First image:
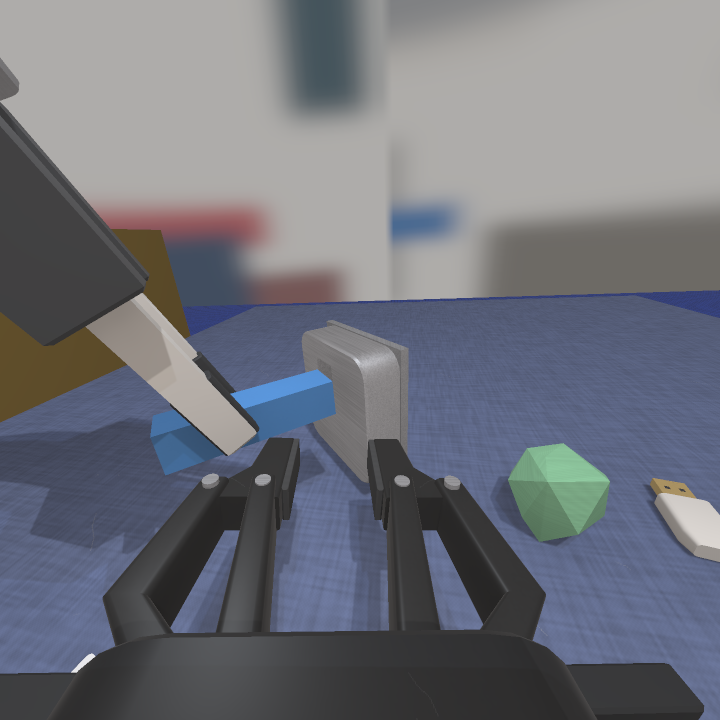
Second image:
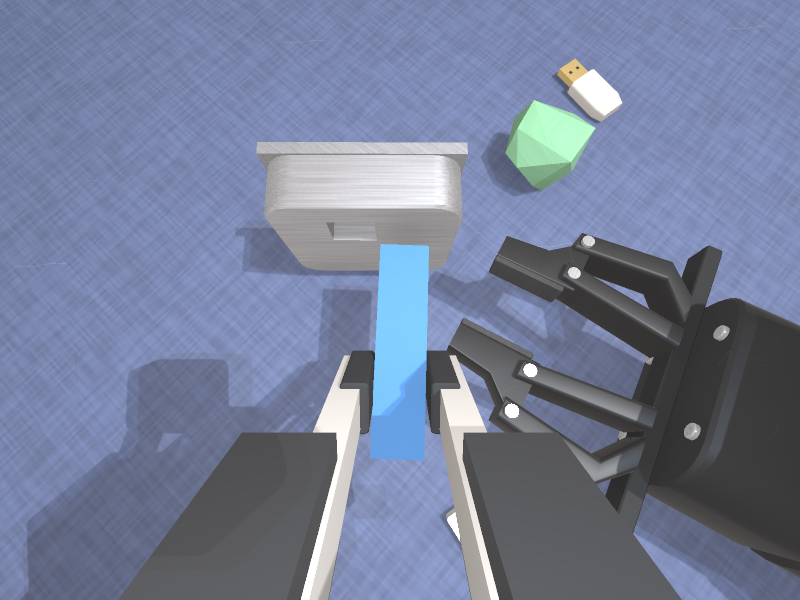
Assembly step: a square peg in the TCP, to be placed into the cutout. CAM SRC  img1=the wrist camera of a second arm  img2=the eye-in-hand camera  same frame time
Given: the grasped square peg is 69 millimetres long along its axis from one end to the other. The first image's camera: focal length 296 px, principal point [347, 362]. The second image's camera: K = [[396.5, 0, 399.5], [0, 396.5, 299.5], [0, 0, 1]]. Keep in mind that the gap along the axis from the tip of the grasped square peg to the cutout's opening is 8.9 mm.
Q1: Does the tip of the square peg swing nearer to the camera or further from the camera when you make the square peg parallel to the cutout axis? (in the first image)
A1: further
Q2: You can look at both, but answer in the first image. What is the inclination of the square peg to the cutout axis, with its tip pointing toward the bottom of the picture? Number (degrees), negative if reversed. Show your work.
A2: Tip at [326, 391]
50 mm back along its center line: [213, 427]
If it were straight, that would be at [214, 428]
The difference has a component of 1.4 px toward the top of the picture
At about 2.52 px/mm, that's 1.4 / 2.52 = 0.6 mm
Its rear end leans asin(0.6 / 50) = 1° that way, so its tip points toward the bottom of the picture
Answer: 1
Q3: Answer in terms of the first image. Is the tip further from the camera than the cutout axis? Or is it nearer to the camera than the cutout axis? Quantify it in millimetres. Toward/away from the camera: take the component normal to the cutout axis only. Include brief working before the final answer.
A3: The first image: tip at [326, 391], cutout at [324, 375]
The second image: tip at [404, 253], cutout at [352, 231]
Let g be the gap along the axis, d the offset away from the first image's camera, and s the offset downward in the first image
s ≈ 7.5 mm
In the first image it looks 1.5 mm out along the axis: 0.93 g + 0.38 d - 0.01 s = 1.5
In the second image it looks 18.9 mm across the axis (right is positive): -0.82 d + 0.58 s = 18.9
Solving: g = 8.9 mm, d = -17.7 mm
Answer: nearer, 17.7 mm
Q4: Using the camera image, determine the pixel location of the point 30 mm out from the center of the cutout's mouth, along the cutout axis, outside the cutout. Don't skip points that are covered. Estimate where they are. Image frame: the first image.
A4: [271, 392]
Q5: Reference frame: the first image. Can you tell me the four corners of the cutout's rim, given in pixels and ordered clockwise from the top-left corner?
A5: [316, 356], [331, 366], [333, 395], [319, 384]
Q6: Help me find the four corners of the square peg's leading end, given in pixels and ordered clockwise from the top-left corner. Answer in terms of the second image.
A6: [380, 244], [429, 245], [425, 260], [382, 259]
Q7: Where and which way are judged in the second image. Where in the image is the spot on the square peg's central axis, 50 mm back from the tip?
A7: [399, 394]
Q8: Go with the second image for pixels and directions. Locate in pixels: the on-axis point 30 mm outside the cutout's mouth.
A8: [350, 310]
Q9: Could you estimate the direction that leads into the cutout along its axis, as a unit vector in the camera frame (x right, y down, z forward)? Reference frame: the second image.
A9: [0.00, -0.97, 0.22]
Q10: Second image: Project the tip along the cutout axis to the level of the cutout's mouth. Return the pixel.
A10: [404, 230]
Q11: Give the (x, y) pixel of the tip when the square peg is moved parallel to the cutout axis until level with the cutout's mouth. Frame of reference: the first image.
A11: [342, 385]
